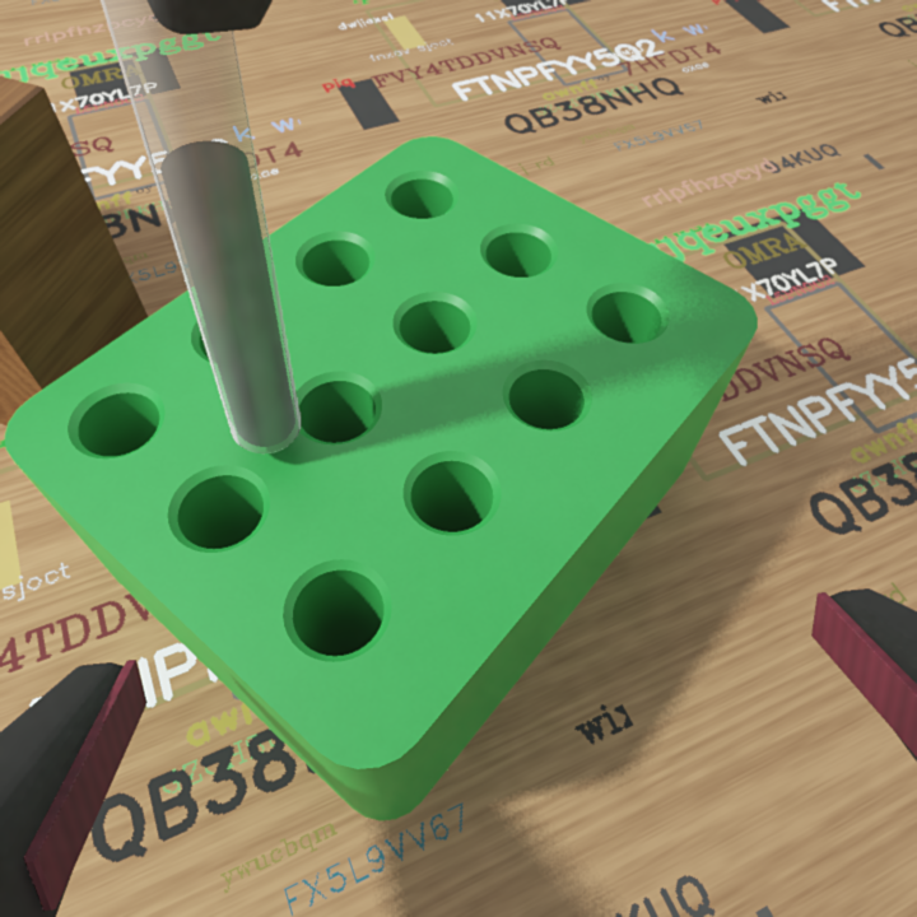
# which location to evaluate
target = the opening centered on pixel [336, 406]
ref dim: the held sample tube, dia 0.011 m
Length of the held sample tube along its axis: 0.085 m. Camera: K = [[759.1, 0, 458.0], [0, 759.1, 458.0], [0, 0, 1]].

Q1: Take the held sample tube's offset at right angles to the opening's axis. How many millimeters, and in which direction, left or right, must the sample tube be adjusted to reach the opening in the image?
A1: 11.8 mm, right
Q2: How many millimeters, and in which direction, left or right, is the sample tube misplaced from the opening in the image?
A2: 11.8 mm, left
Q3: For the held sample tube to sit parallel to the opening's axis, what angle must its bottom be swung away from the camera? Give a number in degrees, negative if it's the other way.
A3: 1.4
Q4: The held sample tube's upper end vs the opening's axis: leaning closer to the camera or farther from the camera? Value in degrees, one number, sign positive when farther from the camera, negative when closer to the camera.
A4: 1.4
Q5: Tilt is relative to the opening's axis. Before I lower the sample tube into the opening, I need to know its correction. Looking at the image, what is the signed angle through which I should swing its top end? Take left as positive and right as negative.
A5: 2.7°
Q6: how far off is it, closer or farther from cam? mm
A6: closer, 4.3 mm
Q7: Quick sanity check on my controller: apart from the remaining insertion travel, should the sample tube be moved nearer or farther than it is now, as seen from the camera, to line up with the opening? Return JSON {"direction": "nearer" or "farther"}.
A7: {"direction": "farther"}
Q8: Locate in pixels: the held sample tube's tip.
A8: (267, 428)
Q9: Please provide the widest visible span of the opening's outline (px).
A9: 79
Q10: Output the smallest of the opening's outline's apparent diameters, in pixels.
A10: 62
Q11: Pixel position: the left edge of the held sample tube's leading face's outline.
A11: (236, 434)
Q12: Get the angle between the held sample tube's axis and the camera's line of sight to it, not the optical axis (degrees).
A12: 38.2
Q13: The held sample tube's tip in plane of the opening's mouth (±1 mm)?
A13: No
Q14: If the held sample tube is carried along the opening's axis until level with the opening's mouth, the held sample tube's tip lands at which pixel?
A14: (271, 443)
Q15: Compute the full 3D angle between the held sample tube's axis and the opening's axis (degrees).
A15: 3.0
